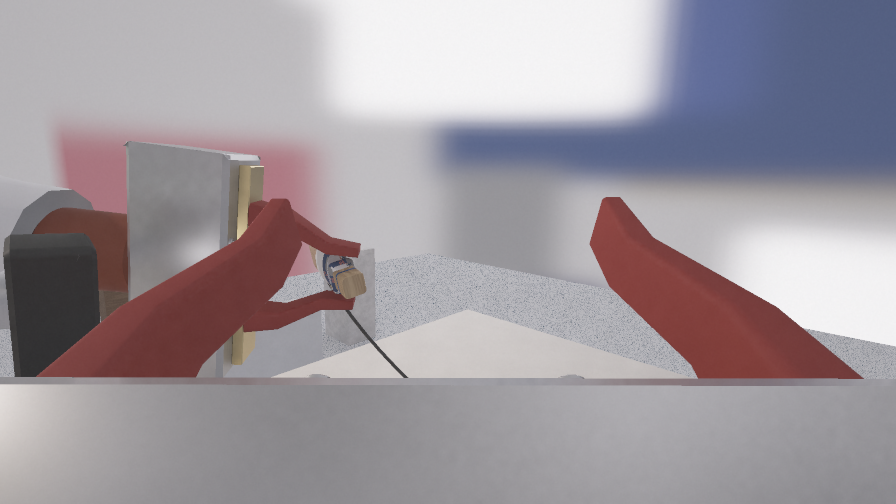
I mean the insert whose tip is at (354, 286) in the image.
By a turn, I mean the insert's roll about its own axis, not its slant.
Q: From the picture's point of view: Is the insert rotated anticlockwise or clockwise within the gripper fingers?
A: Anticlockwise
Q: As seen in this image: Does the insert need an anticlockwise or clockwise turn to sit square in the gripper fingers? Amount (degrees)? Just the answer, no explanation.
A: Clockwise, 18°
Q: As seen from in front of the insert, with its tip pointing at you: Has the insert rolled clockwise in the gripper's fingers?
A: No
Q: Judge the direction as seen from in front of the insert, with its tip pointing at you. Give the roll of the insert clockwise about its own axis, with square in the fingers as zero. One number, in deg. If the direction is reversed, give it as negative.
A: -18
